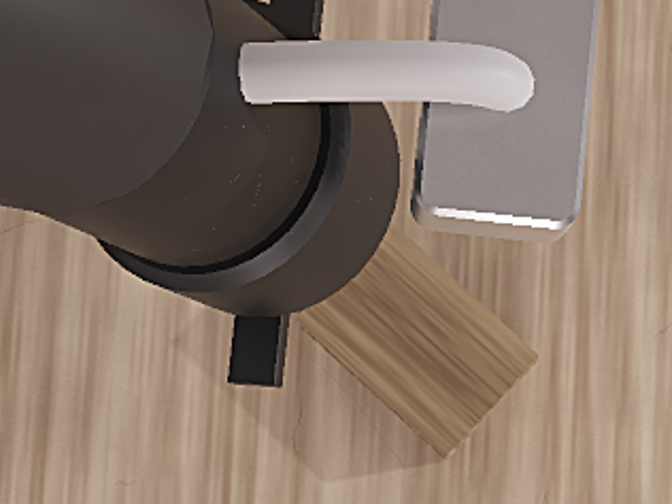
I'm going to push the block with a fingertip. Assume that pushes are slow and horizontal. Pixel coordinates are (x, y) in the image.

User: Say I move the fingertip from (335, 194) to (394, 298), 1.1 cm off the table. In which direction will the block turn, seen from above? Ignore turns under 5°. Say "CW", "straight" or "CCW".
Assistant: straight
